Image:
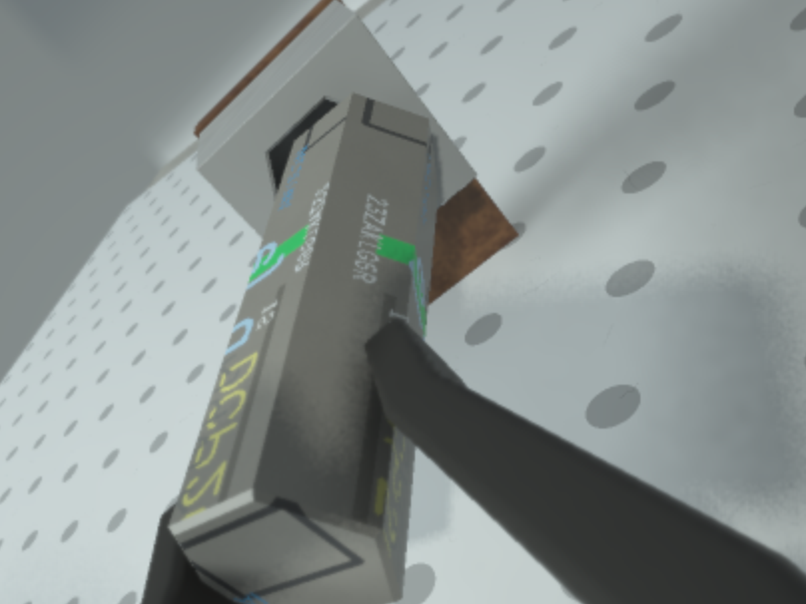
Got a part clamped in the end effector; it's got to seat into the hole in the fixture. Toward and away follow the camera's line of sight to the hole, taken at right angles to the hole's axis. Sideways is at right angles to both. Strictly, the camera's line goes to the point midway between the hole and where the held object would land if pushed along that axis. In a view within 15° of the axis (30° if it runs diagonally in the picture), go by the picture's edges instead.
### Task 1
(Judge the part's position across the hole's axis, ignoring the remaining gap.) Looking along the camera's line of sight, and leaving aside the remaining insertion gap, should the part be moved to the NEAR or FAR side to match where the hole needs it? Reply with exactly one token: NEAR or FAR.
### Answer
FAR
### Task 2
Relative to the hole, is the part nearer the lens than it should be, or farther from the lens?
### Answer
Nearer
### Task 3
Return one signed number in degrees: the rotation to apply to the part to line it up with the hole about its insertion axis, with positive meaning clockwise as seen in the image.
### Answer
2
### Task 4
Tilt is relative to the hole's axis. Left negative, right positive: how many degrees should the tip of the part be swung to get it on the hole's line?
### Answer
-20°
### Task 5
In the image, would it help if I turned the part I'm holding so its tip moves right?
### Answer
No
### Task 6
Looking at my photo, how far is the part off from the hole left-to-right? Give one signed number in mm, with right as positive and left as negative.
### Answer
+8.4 mm
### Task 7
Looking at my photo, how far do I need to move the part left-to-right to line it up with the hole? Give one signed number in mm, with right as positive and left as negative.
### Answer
-8.4 mm
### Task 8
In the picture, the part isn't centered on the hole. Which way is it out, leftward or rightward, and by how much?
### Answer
Rightward, 8.4 mm
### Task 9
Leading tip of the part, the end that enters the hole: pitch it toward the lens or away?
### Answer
Away
